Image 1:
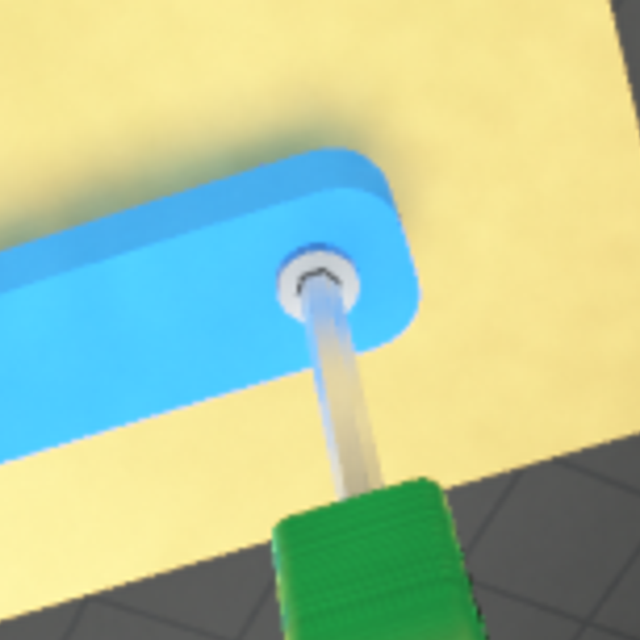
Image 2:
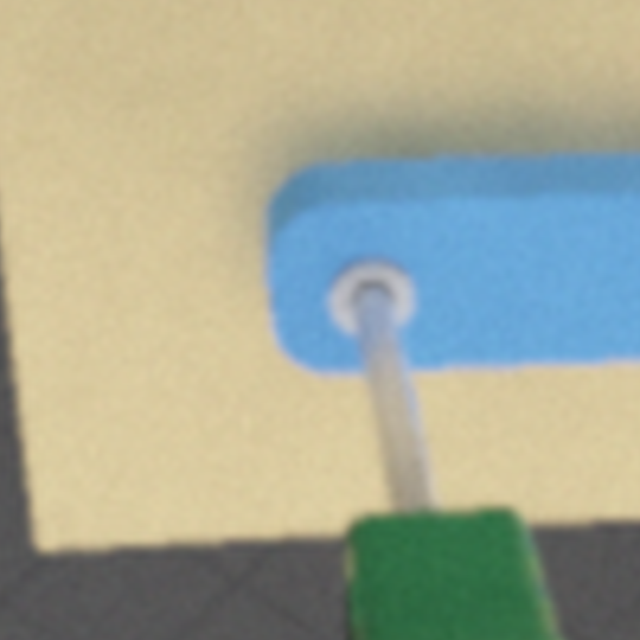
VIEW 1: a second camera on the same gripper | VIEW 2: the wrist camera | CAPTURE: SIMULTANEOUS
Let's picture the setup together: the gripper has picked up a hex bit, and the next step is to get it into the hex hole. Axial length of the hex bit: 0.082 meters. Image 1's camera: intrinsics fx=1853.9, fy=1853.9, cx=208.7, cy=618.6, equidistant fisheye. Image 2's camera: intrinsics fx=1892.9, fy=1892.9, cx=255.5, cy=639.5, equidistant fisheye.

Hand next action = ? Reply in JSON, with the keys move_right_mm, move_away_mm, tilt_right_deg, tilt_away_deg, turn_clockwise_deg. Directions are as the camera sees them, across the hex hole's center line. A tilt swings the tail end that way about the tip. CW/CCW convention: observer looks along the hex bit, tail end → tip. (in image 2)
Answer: {"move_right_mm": 0.0, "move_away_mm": 0.0, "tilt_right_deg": 0, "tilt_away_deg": 0, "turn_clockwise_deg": 0}
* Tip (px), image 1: [318, 290]
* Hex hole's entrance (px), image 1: [318, 288]
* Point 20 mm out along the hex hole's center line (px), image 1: [337, 381]
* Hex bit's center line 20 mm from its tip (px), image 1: [338, 384]
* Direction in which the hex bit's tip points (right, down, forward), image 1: [-0.05, -0.63, 0.77]
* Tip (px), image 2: [372, 303]
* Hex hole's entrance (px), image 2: [372, 301]
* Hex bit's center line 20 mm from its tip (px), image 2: [392, 399]
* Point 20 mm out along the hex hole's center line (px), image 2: [392, 396]
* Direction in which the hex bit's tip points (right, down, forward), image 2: [-0.05, -0.63, 0.77]
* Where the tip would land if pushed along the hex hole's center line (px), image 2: [372, 301]
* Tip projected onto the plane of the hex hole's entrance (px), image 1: [318, 288]
